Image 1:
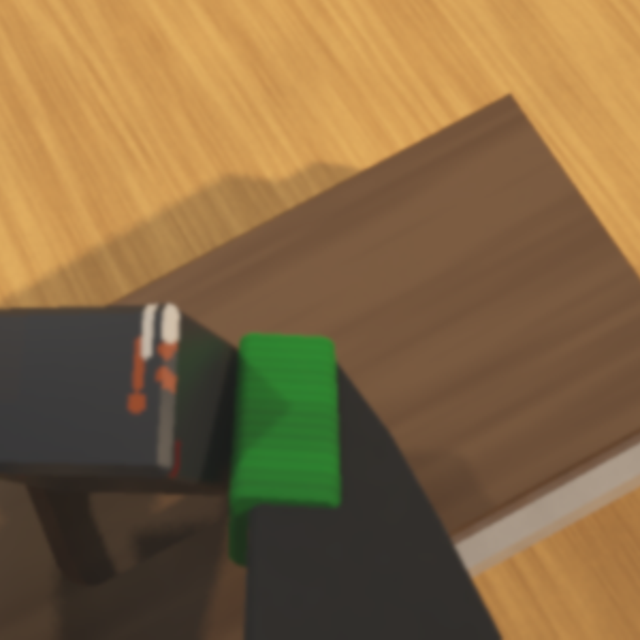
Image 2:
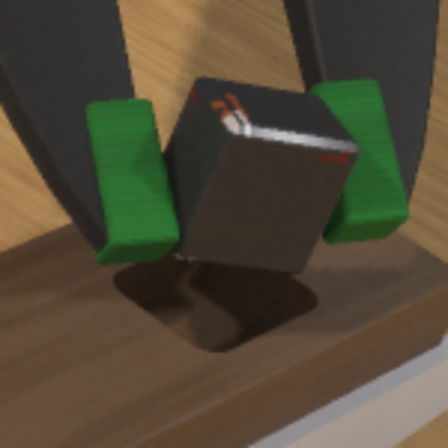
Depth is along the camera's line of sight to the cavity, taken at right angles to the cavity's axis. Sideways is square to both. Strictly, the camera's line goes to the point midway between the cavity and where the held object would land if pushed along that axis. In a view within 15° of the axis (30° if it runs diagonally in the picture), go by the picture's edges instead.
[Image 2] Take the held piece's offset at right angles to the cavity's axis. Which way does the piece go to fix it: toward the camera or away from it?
Away from the camera, 2.6 mm.
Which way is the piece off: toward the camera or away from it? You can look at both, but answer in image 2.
Toward the camera, 2.6 mm.
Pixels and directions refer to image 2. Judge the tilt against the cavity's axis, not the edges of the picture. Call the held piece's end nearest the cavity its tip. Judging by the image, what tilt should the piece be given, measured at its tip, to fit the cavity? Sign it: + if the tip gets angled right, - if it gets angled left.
6.0°
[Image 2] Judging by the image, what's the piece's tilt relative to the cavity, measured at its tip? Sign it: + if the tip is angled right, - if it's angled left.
-6.0°
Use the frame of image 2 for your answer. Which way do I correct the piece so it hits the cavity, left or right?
right
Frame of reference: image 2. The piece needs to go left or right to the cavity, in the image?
Right
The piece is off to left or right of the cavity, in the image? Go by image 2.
Left
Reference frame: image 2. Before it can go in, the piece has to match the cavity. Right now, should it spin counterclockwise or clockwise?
counterclockwise
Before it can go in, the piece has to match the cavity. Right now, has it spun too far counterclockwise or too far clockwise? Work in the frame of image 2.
clockwise
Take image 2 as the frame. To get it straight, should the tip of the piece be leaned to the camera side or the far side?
Lean it 7.2° to the far side.
